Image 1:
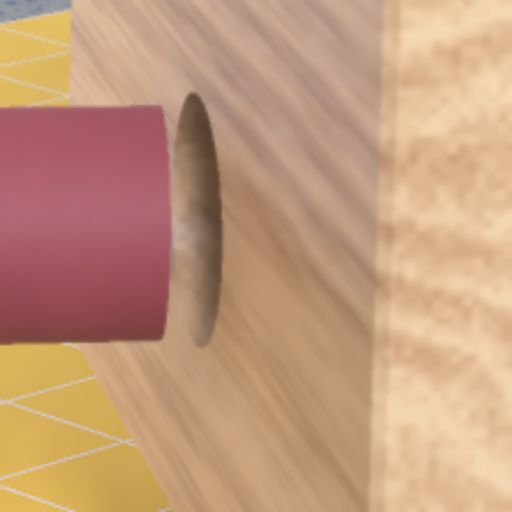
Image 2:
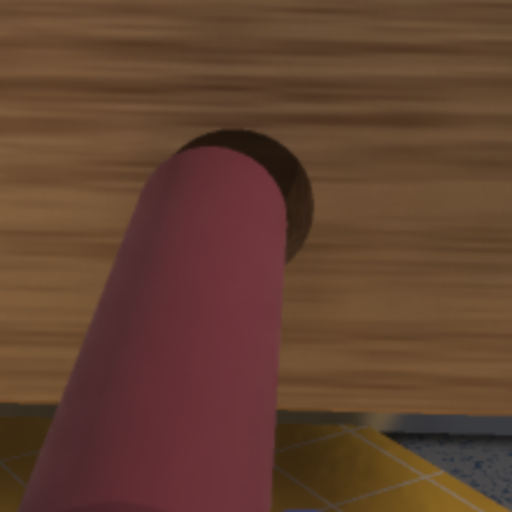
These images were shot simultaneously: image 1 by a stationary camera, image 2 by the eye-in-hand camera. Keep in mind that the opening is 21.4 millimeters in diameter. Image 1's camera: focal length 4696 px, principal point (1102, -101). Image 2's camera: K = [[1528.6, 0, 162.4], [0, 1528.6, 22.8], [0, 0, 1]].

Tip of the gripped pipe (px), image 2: (211, 219)
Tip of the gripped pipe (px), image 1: (160, 222)
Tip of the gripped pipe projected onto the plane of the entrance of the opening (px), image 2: (210, 213)

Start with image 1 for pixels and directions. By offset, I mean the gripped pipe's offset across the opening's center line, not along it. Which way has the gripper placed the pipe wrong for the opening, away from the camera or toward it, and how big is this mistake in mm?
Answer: Away from the camera, 3.1 mm.

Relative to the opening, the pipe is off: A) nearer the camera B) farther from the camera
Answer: B
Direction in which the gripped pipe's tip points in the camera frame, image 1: [0.96, 0.00, 0.28]
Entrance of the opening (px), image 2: (233, 207)
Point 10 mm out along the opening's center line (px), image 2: (236, 231)

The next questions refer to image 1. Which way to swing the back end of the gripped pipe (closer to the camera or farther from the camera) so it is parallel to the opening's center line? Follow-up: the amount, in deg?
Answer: 5° closer

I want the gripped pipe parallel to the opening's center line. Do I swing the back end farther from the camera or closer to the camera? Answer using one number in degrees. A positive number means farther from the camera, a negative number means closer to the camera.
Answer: -5

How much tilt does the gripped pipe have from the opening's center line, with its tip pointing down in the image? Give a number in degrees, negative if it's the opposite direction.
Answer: 2

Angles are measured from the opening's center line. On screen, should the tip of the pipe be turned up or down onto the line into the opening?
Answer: up
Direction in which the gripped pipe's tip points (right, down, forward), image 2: [0.10, -0.18, 0.98]
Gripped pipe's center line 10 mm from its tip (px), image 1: (38, 224)
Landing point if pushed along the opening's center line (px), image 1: (189, 221)
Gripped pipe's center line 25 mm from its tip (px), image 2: (196, 286)
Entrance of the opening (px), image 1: (196, 219)
